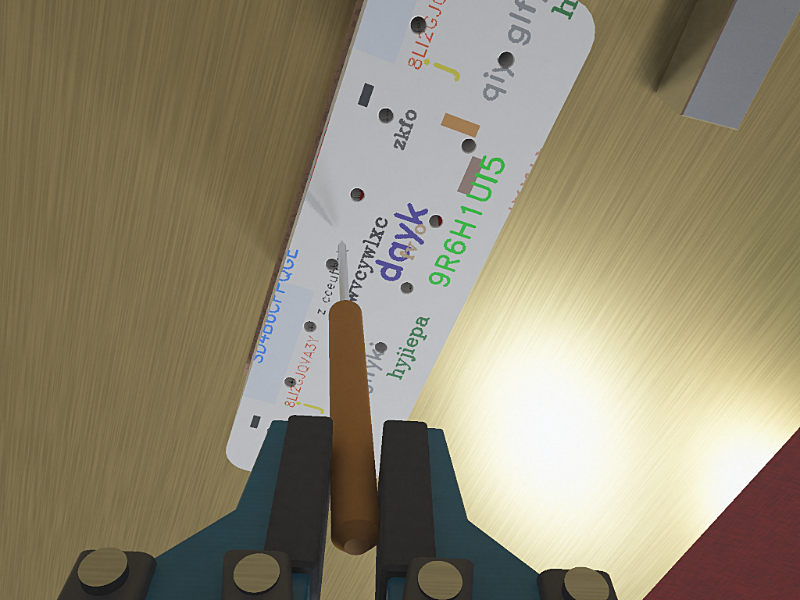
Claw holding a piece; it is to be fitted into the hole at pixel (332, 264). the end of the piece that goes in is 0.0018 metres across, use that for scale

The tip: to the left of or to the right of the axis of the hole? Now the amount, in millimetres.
right, 1 mm
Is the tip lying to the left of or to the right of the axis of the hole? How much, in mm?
right, 1 mm
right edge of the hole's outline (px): (338, 265)
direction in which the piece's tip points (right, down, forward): [-0.09, -0.54, 0.84]
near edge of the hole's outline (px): (332, 259)
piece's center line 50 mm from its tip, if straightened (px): (323, 382)
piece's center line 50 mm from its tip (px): (348, 380)
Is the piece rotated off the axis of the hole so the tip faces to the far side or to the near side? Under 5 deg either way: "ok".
ok
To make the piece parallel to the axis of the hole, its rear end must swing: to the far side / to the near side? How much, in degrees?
far side, 1 deg
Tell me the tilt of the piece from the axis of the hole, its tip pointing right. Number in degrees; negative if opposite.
-5
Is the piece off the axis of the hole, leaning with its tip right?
no
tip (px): (341, 240)
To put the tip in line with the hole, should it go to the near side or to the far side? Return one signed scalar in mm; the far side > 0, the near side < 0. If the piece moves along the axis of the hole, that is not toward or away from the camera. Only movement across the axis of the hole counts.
7
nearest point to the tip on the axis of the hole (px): (331, 268)
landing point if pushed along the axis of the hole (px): (342, 237)
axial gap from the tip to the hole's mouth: 2 mm
